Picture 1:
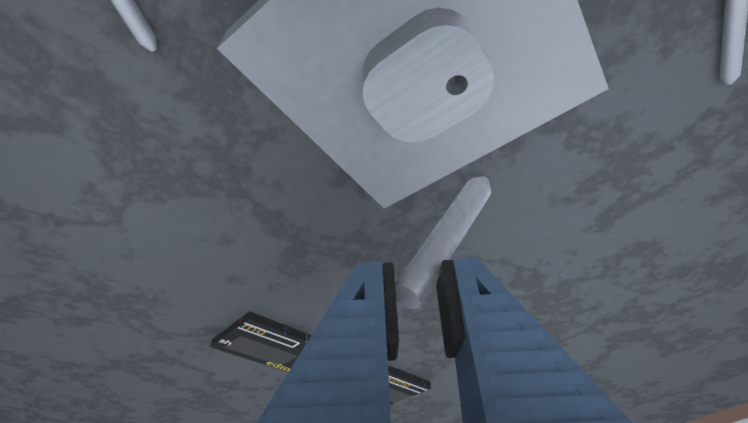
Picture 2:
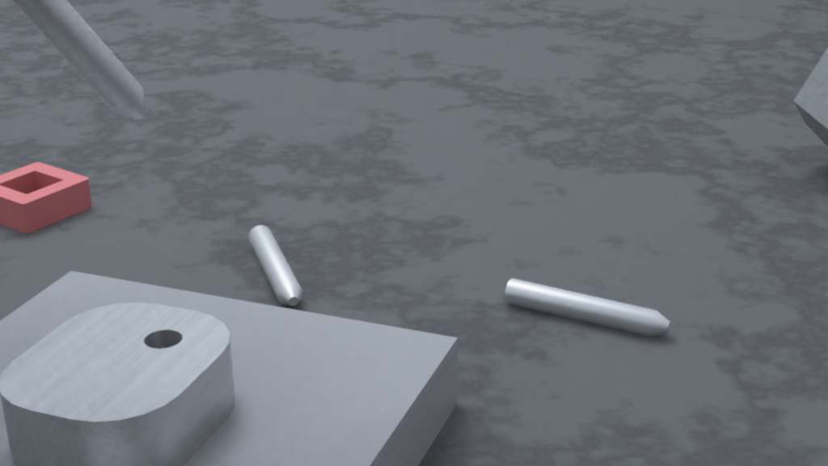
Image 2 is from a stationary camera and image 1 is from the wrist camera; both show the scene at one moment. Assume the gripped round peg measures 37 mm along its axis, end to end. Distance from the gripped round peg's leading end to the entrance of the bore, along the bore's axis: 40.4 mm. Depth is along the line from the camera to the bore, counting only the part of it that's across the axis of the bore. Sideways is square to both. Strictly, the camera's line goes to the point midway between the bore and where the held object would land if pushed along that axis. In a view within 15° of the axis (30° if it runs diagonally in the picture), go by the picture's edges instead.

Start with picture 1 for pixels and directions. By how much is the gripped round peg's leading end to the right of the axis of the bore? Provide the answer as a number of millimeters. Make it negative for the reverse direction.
-1.0
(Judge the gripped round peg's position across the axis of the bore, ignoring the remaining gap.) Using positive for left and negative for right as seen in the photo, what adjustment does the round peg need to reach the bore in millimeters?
-1.0 mm
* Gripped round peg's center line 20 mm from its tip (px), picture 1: [447, 235]
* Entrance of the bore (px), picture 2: [163, 339]
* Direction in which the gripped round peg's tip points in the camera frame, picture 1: [0.53, -0.59, 0.61]
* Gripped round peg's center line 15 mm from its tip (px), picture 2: [78, 43]
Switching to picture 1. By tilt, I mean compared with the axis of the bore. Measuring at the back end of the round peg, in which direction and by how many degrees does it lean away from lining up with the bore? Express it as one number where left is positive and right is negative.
+29.8°
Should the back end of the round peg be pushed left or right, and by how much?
Right, 29.8°
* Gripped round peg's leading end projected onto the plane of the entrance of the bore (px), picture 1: [455, 91]
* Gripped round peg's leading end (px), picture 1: [484, 180]
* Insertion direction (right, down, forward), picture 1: [-0.03, -0.71, 0.70]
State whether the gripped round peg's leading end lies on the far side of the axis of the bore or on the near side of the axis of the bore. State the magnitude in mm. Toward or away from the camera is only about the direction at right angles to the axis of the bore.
1.6 mm to the far side
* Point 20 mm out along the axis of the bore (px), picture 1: [469, 123]
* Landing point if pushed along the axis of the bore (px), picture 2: [165, 343]
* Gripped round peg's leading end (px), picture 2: [141, 114]
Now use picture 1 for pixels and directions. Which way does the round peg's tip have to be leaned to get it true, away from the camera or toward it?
Toward
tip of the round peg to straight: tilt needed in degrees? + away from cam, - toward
-16.2°
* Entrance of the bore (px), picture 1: [456, 85]
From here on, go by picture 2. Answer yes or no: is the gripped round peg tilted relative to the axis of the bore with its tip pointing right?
Yes
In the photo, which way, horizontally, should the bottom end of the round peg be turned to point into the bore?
Left
